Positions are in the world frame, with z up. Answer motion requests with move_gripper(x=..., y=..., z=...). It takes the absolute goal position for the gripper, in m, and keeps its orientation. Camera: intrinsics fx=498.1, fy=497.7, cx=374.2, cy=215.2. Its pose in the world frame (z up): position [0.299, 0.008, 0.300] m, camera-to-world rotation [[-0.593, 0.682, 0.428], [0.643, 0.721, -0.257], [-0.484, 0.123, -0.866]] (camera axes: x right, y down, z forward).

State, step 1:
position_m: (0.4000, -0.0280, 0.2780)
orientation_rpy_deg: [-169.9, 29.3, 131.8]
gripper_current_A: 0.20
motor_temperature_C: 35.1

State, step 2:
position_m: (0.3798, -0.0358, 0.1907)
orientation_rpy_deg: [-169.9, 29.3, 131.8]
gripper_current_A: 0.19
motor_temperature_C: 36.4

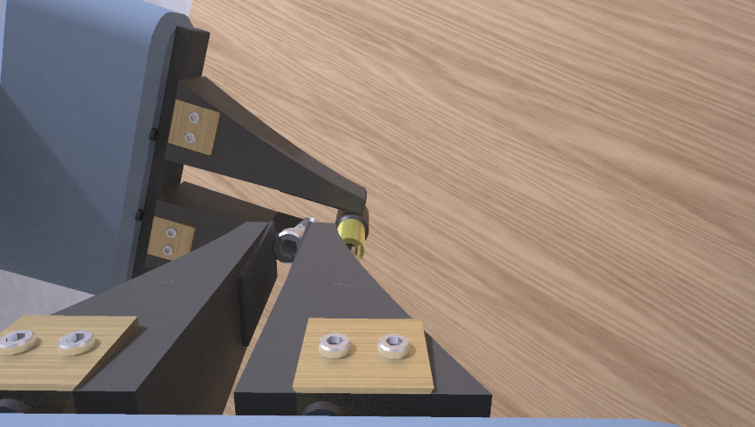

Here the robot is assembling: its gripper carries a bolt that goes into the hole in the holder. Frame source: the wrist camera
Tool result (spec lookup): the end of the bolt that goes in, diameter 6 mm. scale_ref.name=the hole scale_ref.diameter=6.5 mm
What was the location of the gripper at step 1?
(0.4000, -0.0280, 0.2780)
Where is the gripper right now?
(0.3798, -0.0358, 0.1907)
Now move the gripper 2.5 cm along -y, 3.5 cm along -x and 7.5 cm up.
move_gripper(x=0.3448, y=-0.0608, z=0.2657)
